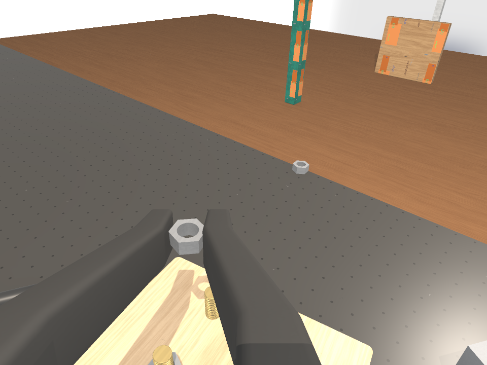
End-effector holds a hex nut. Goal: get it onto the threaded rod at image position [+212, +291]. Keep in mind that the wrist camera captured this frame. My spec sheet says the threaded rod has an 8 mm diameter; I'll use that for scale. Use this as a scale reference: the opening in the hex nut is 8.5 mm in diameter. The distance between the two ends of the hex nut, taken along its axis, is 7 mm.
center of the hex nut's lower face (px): (188, 242)
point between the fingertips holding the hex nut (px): (190, 228)
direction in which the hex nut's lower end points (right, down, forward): [-0.05, 0.82, 0.57]
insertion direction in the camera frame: [-0.03, 0.84, 0.54]
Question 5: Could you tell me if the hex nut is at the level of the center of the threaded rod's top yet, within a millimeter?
no
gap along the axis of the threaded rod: 40 mm
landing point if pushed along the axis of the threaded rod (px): (193, 307)
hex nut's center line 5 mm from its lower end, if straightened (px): (187, 233)
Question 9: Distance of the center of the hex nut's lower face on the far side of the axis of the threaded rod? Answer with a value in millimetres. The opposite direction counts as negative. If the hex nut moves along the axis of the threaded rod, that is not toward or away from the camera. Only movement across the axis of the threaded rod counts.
-8
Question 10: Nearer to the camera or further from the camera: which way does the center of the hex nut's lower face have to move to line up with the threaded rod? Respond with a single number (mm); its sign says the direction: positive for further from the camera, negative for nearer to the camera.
8
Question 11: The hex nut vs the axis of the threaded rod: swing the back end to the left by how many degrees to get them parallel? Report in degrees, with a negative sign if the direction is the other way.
1
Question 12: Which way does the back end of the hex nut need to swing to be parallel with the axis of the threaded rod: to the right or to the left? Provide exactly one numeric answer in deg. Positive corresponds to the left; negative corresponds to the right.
1
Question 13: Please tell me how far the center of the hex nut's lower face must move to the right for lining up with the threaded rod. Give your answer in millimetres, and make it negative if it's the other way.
9
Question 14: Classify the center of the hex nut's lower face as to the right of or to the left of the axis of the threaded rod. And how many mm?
9 mm left
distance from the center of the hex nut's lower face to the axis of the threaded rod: 12 mm
